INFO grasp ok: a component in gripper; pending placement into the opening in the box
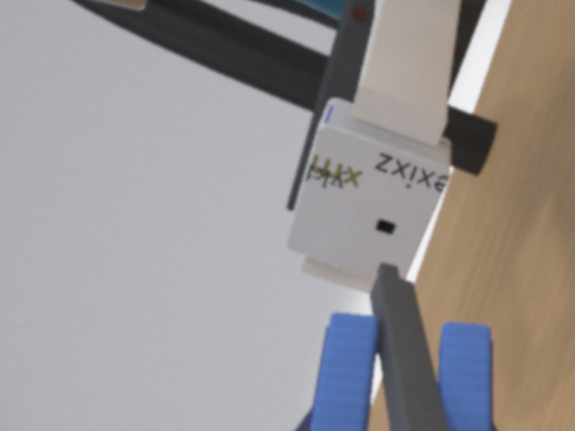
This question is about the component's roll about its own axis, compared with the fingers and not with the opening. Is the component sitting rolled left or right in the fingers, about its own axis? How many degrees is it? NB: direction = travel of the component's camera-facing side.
Hard to tell from this view: somewhere between 11 degrees right and 42 degrees right. I'd look again from closer, or from another side.
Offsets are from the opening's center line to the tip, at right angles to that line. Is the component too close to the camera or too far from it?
Too close
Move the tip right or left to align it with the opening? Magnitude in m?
left, 0.002 m
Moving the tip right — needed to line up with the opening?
no
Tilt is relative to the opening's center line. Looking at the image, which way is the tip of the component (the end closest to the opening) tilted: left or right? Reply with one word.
left
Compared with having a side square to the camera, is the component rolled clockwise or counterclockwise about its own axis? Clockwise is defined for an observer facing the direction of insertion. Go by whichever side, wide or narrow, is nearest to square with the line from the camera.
clockwise
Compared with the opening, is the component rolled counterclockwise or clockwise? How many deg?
Can't tell exactly from this view: probably between 7 degrees clockwise and 23 degrees counterclockwise. A closer look or another angle would help.
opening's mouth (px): (385, 226)
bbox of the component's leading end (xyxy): [376, 261, 398, 276]
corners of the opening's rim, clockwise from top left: (379, 218), (396, 224), (392, 235), (375, 229)
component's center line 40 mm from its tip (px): (415, 416)
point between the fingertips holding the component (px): (409, 331)
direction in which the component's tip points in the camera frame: [-0.13, -0.65, 0.75]
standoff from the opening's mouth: 0.030 m
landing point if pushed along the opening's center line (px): (396, 198)
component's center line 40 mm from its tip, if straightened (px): (367, 408)
